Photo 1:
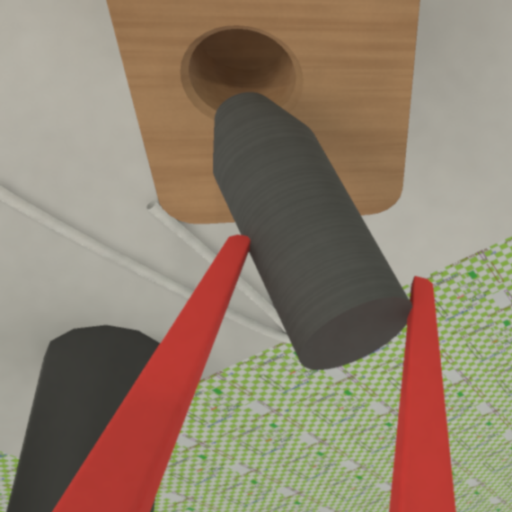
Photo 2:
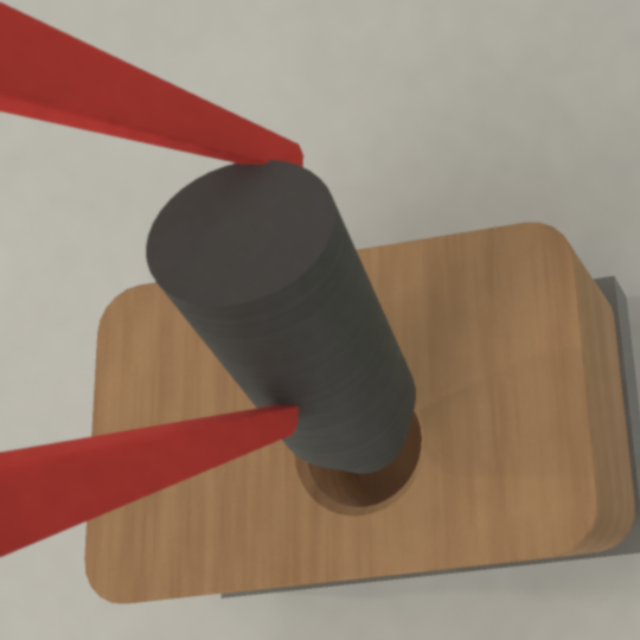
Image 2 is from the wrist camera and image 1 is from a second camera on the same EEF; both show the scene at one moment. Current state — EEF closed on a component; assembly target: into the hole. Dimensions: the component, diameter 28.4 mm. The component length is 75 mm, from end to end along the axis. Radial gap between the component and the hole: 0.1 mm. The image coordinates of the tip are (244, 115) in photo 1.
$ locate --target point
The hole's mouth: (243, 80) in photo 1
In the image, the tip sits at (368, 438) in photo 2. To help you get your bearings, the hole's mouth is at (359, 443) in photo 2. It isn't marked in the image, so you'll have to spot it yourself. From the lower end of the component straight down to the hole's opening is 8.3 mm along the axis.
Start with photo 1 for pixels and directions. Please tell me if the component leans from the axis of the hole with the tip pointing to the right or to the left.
left
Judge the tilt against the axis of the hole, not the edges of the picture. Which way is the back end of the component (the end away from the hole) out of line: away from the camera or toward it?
Away from the camera
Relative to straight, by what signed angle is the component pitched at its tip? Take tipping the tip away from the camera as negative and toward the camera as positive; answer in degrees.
+8°
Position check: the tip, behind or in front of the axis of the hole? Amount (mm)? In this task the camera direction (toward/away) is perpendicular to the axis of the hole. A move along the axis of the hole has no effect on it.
5.9 mm behind
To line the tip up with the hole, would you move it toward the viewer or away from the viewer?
toward
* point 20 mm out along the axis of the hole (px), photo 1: (244, 122)
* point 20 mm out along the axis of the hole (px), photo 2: (318, 434)
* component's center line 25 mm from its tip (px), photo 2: (336, 384)
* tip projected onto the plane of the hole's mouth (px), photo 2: (384, 442)
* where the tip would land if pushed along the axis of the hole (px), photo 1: (244, 98)
